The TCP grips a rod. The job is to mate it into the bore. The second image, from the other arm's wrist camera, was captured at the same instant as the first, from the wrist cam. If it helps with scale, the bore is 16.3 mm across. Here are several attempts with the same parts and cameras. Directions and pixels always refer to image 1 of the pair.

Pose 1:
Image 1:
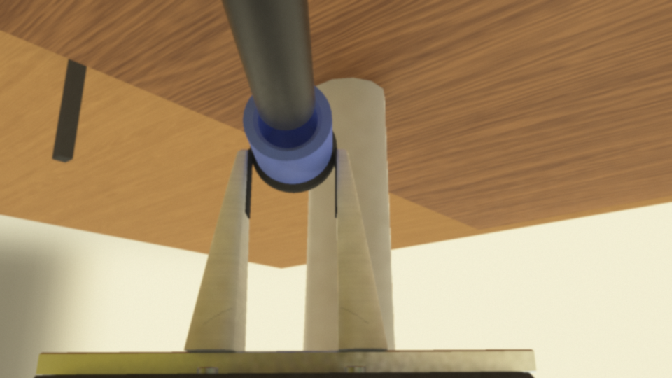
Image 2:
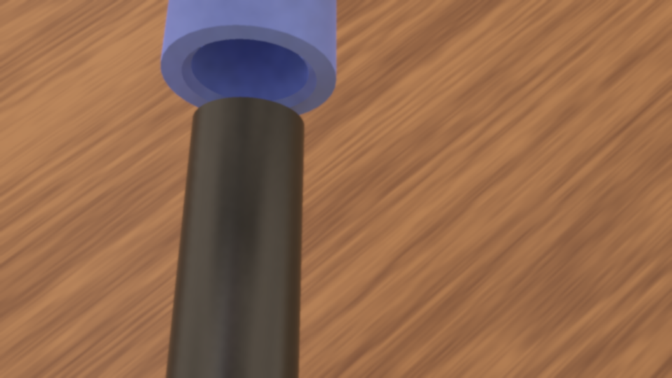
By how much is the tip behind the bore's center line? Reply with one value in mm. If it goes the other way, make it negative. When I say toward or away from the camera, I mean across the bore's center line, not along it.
1.7
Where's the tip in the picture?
(285,102)

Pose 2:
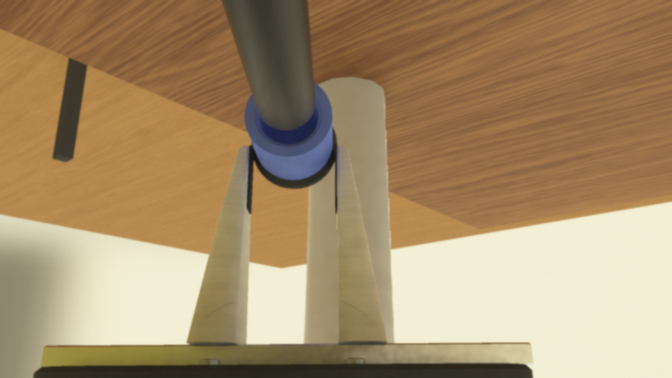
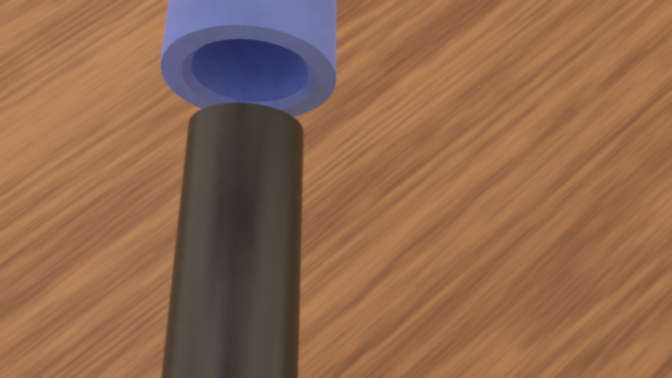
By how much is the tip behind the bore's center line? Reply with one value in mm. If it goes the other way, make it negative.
0.0
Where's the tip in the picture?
(285,102)

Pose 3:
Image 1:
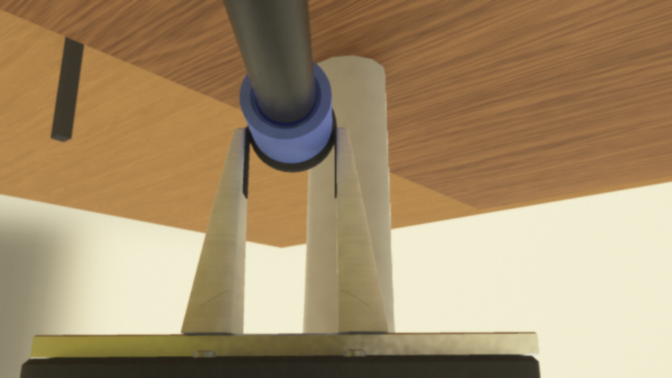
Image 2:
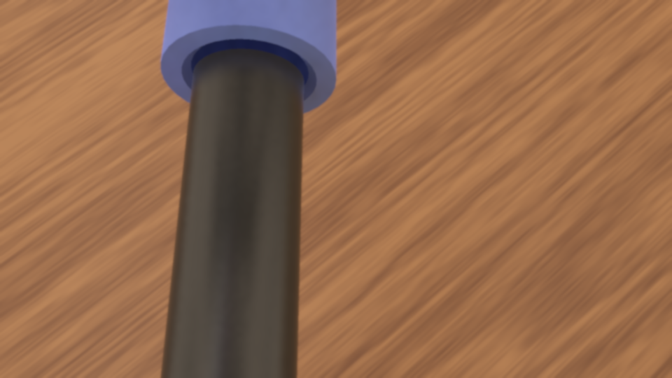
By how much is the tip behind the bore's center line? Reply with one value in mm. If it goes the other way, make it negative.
0.2
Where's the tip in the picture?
(286,94)
